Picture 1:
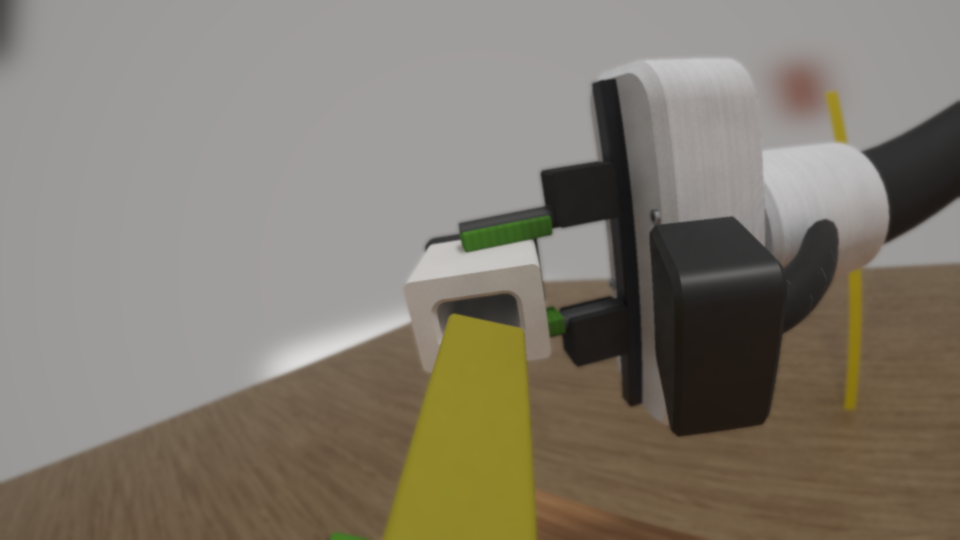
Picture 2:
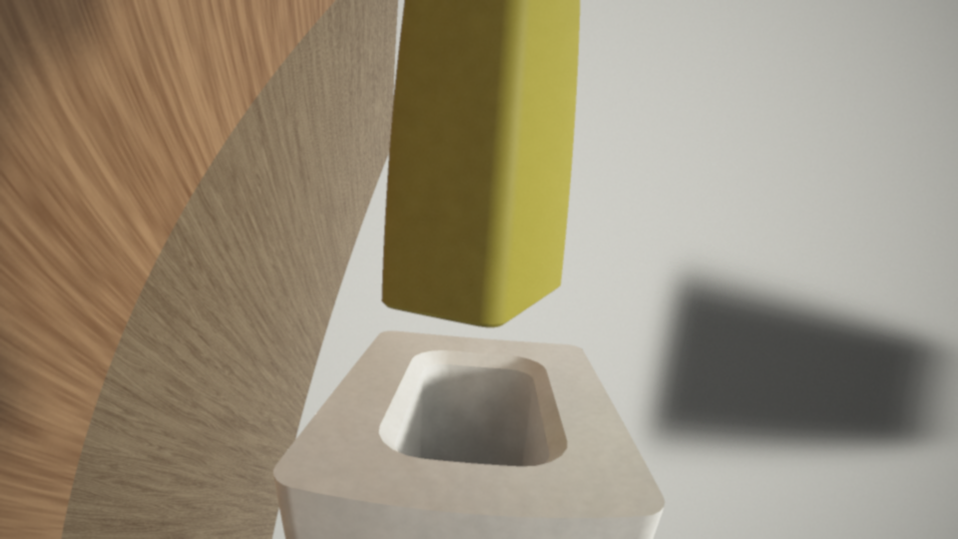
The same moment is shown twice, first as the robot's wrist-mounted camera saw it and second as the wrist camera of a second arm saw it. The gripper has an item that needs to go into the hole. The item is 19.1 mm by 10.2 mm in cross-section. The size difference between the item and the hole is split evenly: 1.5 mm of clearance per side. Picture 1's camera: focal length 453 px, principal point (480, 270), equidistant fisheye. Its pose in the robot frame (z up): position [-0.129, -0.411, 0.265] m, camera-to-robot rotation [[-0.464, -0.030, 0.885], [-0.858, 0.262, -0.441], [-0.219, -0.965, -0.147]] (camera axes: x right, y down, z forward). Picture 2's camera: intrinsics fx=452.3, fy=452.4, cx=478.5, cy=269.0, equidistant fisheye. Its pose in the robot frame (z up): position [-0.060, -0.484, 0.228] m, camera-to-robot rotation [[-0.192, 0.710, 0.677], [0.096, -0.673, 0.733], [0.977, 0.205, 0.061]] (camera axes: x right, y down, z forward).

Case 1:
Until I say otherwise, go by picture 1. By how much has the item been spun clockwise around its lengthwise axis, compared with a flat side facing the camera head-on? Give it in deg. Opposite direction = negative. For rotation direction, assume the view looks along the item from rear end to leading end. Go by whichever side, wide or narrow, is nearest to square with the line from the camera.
6
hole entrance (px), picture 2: (476, 394)
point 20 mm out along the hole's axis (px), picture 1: (473, 357)
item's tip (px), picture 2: (483, 295)
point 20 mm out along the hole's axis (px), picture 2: (492, 191)
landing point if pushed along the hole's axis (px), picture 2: (475, 403)
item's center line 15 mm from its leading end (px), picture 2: (496, 126)
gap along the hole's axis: 10.7 mm
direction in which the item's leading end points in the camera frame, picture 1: [0.06, -0.30, 0.95]

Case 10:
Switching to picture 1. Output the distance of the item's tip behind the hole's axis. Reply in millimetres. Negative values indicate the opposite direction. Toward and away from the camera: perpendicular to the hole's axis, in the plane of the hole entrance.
-0.5
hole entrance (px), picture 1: (478, 321)
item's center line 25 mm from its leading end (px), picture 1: (477, 393)
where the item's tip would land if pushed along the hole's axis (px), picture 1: (485, 321)
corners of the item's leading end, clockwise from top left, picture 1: (449, 312), (526, 328), (516, 363), (442, 348)

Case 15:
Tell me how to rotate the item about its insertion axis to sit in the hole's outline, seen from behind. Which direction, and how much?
Counterclockwise, 22 degrees

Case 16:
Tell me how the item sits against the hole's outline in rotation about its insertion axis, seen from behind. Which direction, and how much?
Clockwise, 22 degrees
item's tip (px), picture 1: (483, 338)

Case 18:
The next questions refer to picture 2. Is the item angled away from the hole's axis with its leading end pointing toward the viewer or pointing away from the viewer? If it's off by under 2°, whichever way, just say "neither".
neither

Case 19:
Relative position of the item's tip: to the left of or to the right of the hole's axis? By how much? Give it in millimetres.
0.1 mm left
